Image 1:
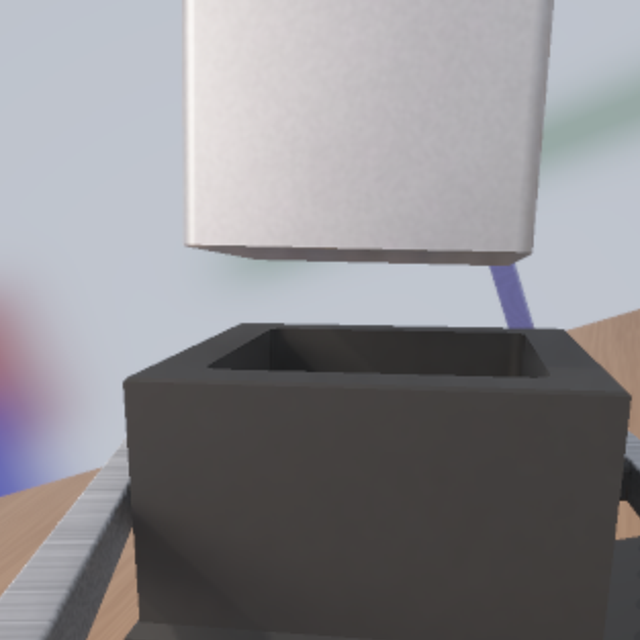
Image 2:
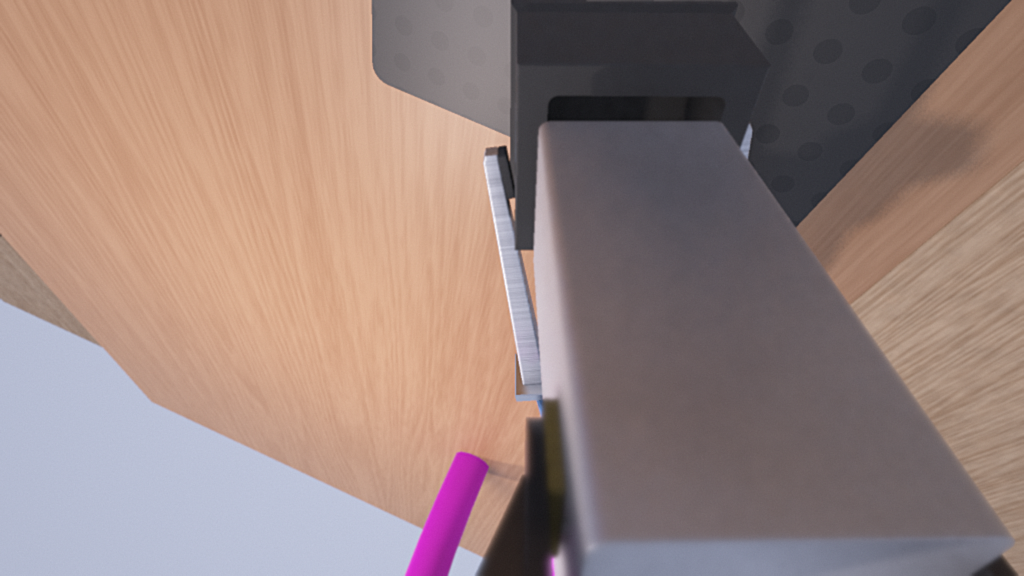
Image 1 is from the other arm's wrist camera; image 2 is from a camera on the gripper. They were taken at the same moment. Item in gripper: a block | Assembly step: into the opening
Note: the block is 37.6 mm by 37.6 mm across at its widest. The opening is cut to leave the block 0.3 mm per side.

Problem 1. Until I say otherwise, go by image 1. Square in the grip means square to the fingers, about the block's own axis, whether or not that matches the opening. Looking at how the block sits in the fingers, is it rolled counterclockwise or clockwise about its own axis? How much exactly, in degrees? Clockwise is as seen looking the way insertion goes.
0°
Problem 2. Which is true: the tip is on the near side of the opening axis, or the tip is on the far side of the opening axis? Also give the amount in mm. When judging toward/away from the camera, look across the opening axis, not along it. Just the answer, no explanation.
Far side, 0.2 mm
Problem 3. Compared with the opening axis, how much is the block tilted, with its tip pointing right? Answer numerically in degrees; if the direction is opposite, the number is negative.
-1
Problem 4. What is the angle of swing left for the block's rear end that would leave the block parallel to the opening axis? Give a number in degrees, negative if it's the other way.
1
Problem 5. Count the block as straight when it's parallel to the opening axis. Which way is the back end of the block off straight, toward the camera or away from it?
Away from the camera, by 5°.
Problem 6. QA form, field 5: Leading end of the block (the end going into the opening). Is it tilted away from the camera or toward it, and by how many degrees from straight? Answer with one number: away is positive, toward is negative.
-5°
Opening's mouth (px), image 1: [385, 348]
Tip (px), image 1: [367, 257]
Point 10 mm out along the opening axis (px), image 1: [387, 269]
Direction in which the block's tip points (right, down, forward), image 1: [-0.03, 0.97, 0.23]
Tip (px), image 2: [619, 201]
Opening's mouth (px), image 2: [624, 172]
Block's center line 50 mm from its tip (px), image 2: [672, 378]
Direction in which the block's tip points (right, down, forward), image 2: [-0.01, -0.67, 0.75]
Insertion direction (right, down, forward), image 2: [0.00, -0.73, 0.69]
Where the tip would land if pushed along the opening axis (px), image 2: [613, 172]
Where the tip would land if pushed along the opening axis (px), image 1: [366, 348]
